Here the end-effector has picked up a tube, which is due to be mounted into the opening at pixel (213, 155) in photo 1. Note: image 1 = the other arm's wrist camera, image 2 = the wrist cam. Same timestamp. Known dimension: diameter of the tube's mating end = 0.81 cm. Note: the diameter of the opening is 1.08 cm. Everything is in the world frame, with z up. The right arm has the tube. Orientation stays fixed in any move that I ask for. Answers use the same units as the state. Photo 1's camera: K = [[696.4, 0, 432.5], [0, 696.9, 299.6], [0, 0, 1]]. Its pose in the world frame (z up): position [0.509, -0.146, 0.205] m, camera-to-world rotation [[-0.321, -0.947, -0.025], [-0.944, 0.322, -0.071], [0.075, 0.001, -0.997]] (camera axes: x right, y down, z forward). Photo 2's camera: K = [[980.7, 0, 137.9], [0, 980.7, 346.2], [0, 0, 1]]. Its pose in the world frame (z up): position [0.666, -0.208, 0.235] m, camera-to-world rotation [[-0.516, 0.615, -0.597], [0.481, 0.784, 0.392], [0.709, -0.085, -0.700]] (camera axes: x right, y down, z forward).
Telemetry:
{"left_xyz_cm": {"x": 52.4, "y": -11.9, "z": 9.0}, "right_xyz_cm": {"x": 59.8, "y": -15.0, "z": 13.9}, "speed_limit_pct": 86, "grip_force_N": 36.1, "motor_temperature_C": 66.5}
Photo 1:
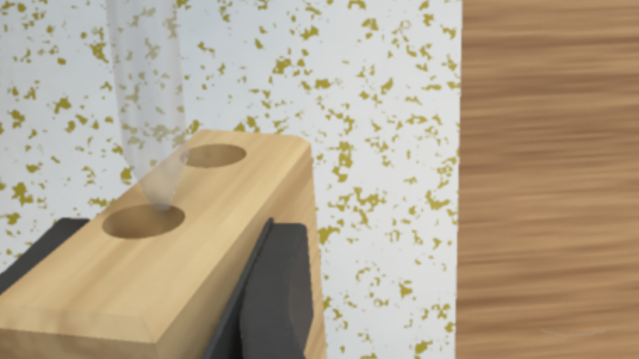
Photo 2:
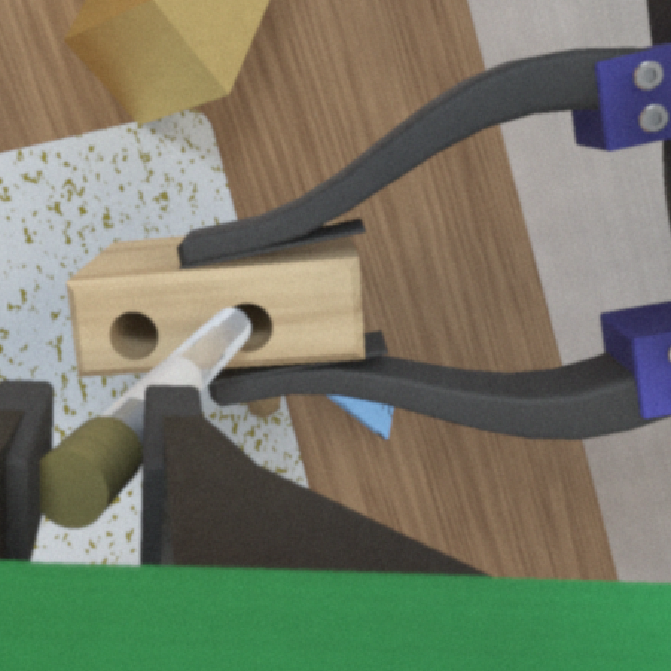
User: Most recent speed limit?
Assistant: 86%
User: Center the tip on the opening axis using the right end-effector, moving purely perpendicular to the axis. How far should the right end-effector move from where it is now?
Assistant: {"x": 1.1, "y": -0.6, "z": -1.9}
